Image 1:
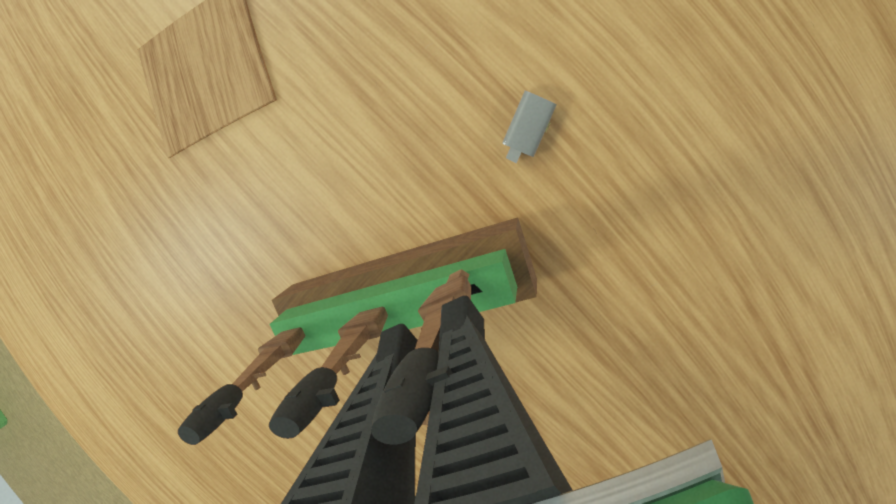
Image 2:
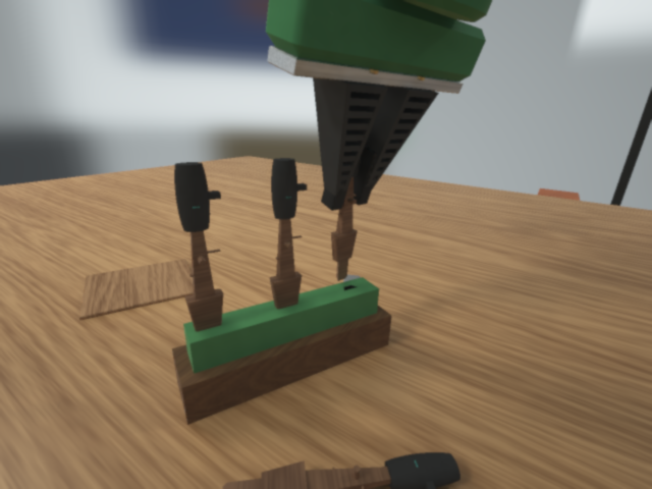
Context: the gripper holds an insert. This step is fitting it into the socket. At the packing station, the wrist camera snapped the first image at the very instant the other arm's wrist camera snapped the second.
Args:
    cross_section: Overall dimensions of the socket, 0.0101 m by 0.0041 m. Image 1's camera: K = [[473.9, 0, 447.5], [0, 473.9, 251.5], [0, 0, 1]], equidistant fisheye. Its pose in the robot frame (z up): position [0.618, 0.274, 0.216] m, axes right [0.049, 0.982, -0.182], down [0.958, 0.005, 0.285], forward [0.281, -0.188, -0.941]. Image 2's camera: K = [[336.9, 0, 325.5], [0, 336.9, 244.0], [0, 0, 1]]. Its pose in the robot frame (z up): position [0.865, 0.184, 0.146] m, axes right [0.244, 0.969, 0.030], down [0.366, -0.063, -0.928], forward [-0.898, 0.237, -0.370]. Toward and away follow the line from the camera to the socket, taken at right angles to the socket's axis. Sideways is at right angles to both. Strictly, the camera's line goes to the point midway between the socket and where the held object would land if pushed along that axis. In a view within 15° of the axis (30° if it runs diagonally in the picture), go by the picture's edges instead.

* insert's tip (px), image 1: (458, 273)
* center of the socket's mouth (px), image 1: (469, 290)
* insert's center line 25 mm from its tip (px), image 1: (448, 298)
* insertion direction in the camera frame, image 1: [0.18, -0.29, 0.94]
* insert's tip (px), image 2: (340, 279)
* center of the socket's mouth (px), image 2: (349, 287)
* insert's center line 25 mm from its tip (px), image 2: (343, 243)
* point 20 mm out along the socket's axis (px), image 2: (351, 258)
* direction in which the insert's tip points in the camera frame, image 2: [-0.05, 0.92, 0.38]
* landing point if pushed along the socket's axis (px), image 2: (340, 282)
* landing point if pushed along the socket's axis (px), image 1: (459, 272)

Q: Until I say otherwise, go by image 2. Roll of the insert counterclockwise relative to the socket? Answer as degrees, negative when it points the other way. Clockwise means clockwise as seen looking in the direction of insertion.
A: 10

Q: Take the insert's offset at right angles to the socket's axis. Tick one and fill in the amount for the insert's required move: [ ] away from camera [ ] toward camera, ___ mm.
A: Toward camera, 6.1 mm

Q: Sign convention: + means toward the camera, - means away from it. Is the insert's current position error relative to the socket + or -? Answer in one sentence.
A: The error is -.

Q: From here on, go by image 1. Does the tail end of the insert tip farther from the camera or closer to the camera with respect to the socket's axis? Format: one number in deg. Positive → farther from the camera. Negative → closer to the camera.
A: 0

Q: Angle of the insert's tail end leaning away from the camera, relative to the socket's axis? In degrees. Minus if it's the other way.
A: 0

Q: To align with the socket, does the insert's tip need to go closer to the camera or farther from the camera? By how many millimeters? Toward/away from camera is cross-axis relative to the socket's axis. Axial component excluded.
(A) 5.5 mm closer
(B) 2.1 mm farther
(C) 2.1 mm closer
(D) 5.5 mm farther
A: D
